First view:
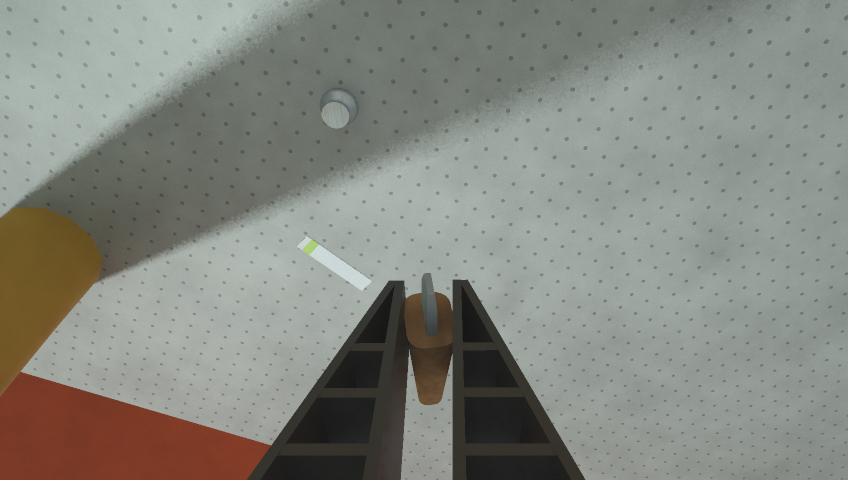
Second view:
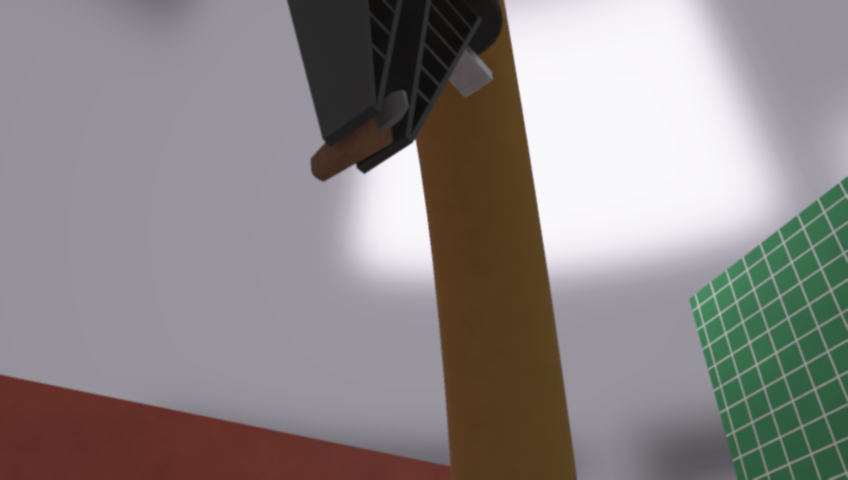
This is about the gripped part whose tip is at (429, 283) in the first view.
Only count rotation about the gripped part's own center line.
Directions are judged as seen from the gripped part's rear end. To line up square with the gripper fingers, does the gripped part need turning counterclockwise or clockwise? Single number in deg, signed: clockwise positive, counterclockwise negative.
-9
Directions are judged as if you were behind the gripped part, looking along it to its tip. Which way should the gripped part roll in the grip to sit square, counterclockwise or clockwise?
Counterclockwise
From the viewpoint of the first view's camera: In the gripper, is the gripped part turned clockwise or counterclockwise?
Counterclockwise
